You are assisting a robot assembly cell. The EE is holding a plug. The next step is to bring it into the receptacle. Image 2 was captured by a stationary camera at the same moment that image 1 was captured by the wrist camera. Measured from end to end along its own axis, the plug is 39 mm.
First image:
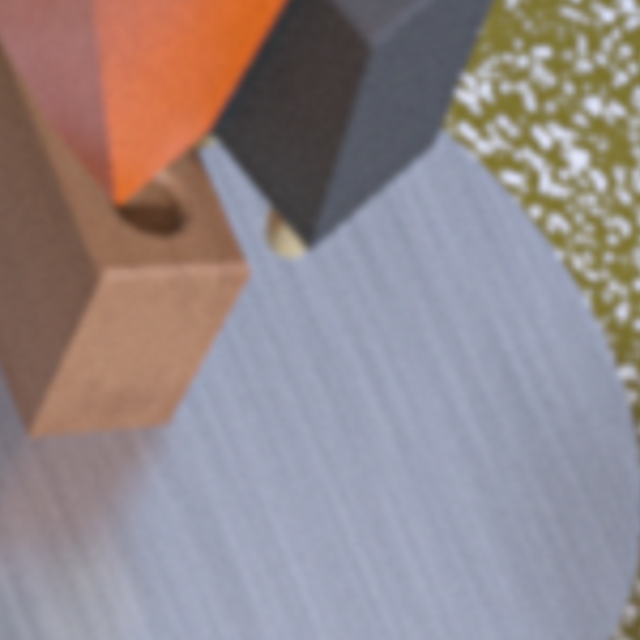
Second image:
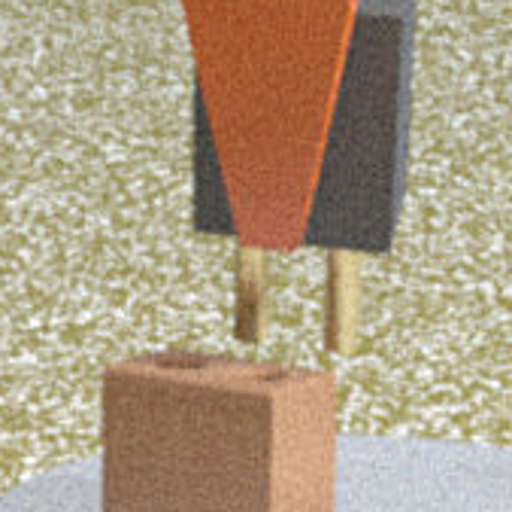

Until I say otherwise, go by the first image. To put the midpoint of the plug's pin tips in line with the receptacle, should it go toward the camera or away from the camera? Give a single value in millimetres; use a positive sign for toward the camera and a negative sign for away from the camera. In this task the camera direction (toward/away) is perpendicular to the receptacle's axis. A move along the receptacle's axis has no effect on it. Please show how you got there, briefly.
The first image: bottom at [243, 176], receptacle at [125, 142]
The second image: bottom at [295, 338], receptacle at [218, 368]
Let g be the gap along the axis, d the offset away from the first image's camera, and s the offset to the right in the first image
s ≈ 6.9 mm
In the first image it looks 1.6 mm out along the axis: 0.74 g + 0.67 d - 0.02 s = 1.6
In the second image it looks 2.7 mm out along the axis: 0.98 g + 0.21 d + 0.05 s = 2.7
Solving: g = 2.4 mm, d = -0.1 mm
So: -0.1

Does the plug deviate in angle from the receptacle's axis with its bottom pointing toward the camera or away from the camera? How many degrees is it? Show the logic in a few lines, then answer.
If it were straight, the plug would be seen about 49° from end-on
It's seen about 22° from end-on
Its top leans 49 - 22 = 27° toward the camera, so its bottom points away from the camera
So: 27° away

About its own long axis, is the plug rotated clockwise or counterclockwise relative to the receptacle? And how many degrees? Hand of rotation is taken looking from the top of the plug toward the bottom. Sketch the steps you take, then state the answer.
Across its bottom, its midline runs from [182, 101] to [305, 250]
Matched to the receptacle, that would run from [216, 83] to [271, 268]
So it's rolled about 24° counterclockwise
So: 24° counterclockwise

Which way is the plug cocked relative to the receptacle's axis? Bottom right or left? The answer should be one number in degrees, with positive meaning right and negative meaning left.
7

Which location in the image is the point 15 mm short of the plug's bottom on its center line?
[268, 64]

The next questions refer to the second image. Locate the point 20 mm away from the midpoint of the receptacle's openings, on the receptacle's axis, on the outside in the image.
[220, 142]

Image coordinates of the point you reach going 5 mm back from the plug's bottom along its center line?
[296, 294]

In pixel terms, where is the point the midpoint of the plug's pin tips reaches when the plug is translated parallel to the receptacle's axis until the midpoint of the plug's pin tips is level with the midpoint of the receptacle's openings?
[294, 364]

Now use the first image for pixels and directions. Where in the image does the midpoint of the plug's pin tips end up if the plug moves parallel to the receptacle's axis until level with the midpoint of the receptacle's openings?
[229, 204]
